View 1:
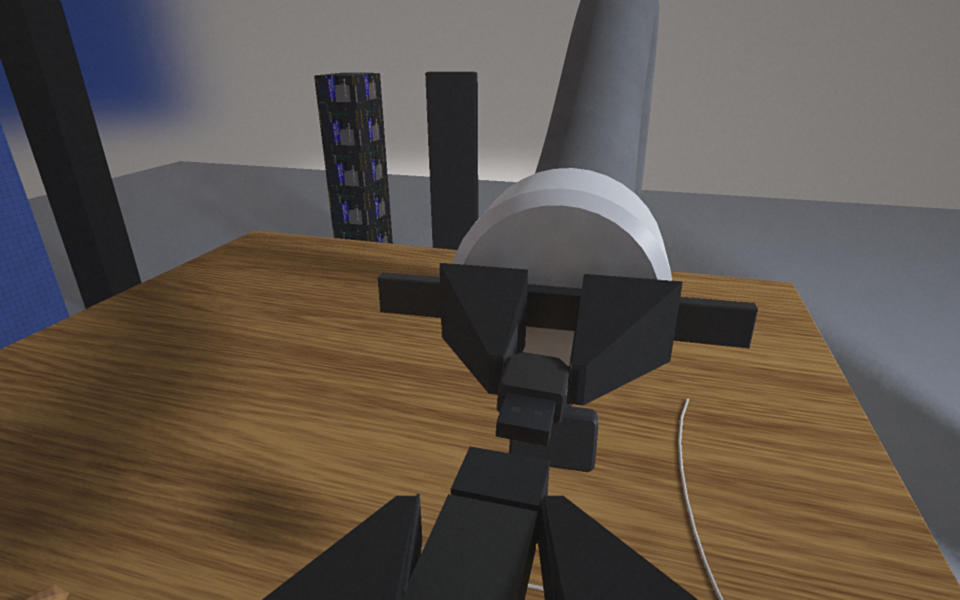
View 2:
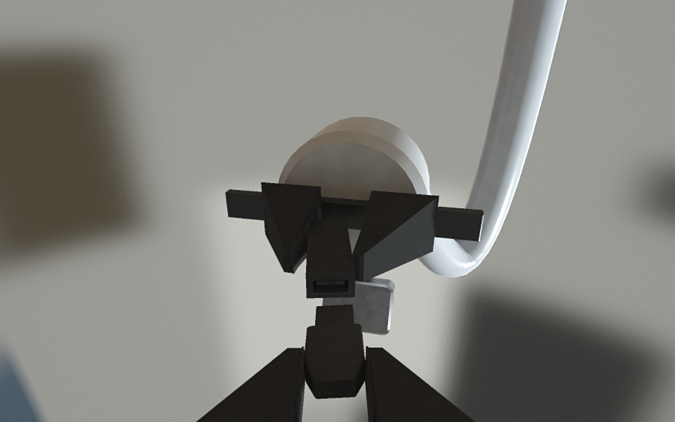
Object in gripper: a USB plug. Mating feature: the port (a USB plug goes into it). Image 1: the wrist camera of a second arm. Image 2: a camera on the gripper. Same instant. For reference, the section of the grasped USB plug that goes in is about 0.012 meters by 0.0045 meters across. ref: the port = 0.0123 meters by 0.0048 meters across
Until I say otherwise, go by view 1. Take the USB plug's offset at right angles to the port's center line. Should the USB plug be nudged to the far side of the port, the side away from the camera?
Yes
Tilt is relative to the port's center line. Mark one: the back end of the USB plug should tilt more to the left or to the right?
right
